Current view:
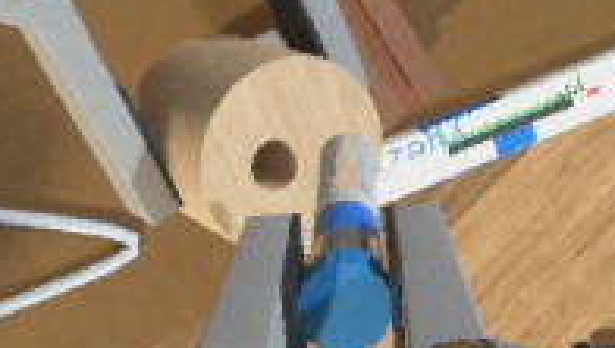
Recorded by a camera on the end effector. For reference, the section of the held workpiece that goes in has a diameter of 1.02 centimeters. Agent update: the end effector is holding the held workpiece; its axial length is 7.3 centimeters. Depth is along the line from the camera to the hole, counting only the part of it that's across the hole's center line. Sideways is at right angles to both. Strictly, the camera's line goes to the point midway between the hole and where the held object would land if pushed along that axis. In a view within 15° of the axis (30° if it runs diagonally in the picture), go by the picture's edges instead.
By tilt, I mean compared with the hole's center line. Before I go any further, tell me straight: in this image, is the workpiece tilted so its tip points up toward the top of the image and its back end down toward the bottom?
Yes

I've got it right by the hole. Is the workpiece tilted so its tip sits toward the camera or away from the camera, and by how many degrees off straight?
Tip away from the camera, 26.7°

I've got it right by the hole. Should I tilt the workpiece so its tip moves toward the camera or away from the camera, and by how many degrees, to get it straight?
Tip toward the camera, 26.7°

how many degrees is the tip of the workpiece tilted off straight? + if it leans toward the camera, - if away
-26.7°

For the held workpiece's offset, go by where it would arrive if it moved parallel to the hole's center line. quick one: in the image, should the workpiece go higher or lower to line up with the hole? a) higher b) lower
b

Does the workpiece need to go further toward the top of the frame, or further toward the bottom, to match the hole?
Further toward the bottom
